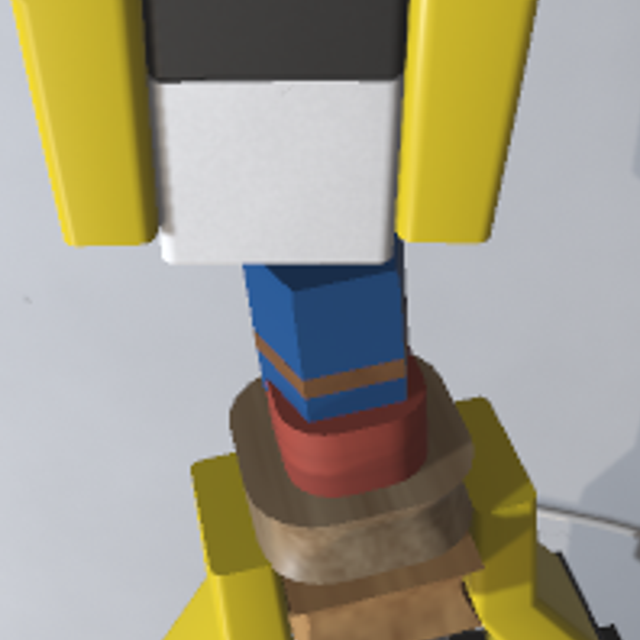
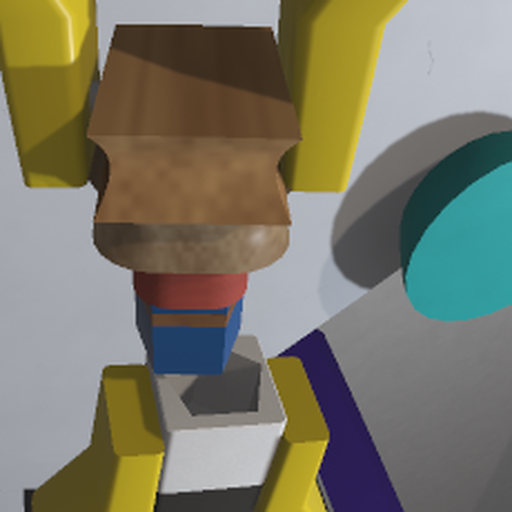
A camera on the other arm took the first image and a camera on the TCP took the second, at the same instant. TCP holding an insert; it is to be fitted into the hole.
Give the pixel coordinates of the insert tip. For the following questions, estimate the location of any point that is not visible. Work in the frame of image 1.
(327, 243)
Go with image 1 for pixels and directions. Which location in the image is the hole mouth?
(276, 203)
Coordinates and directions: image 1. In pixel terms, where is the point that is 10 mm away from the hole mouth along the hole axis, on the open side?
(277, 273)
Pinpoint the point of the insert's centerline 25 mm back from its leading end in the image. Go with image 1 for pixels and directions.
(344, 394)
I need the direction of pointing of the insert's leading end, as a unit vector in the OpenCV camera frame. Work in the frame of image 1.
[-0.12, -0.73, -0.67]
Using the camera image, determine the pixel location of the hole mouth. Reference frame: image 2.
(215, 379)
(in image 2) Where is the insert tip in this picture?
(188, 342)
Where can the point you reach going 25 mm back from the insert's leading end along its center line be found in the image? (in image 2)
(190, 242)
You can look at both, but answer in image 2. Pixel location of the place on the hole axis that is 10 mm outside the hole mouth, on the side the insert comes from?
(223, 344)
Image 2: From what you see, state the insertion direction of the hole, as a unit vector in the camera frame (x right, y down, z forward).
[-0.12, 0.75, 0.65]
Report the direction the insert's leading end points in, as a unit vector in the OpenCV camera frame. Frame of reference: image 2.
[-0.01, 0.75, 0.67]
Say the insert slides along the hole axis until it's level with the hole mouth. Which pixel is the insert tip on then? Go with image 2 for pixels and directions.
(183, 369)
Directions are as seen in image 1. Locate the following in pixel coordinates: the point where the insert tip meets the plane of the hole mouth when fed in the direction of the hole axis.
(328, 189)
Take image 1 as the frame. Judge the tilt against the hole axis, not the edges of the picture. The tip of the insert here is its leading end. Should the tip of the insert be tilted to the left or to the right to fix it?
The tip should be tilted to the right.
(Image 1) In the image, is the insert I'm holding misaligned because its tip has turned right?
No
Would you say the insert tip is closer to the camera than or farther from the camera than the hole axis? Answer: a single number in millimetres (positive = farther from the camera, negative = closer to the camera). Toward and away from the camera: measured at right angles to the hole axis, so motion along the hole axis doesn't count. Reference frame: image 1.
3
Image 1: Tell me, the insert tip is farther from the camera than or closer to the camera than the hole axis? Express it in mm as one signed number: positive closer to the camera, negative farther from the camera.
-3
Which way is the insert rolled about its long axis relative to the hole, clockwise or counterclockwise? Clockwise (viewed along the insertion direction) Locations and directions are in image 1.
clockwise
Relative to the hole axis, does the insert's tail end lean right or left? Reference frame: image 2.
left
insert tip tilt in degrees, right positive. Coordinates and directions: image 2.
6
